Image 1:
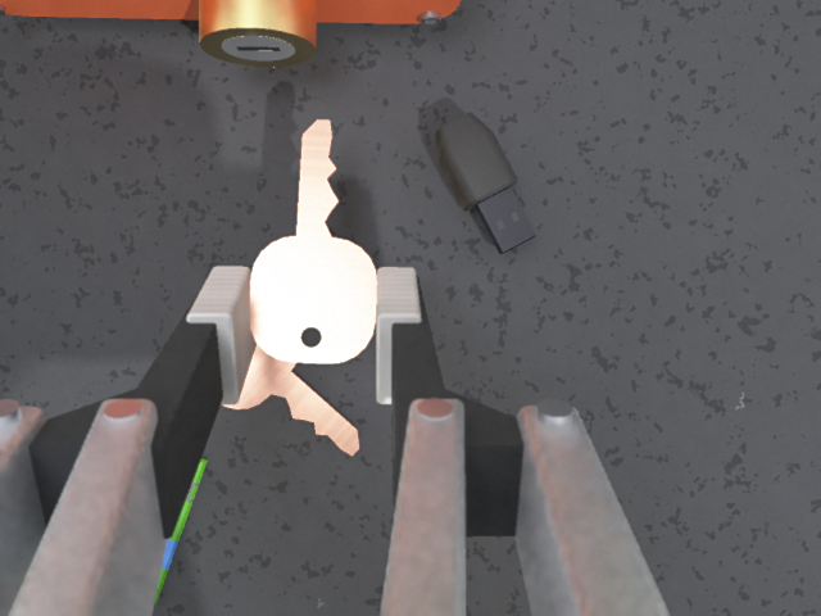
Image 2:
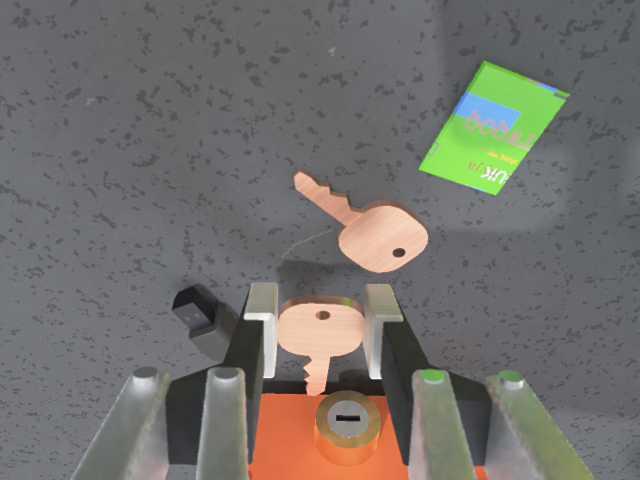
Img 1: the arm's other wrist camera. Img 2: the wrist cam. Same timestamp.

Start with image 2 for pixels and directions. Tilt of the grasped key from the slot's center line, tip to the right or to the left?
left

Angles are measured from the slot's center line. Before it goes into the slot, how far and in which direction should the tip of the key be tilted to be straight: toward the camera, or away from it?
3° toward the camera

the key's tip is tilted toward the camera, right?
no

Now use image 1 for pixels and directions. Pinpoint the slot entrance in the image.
x=258, y=48

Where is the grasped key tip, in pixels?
x=324, y=121

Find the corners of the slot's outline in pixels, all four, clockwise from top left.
x=236, y=46, x=279, y=47, x=280, y=51, x=238, y=50

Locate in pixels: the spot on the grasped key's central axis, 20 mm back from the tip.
x=318, y=226

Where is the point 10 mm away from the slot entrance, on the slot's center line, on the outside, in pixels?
x=258, y=101

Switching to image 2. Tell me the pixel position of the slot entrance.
x=348, y=418

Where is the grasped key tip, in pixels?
x=311, y=393

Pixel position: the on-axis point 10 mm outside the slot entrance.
x=350, y=400

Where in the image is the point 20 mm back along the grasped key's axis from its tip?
x=316, y=356

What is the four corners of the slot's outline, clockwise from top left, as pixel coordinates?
x=335, y=415, x=360, y=415, x=360, y=421, x=336, y=421

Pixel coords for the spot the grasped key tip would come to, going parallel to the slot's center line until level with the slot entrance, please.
x=310, y=416

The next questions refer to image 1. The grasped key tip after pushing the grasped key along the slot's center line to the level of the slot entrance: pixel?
x=324, y=50

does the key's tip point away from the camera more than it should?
yes

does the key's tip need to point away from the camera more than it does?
no
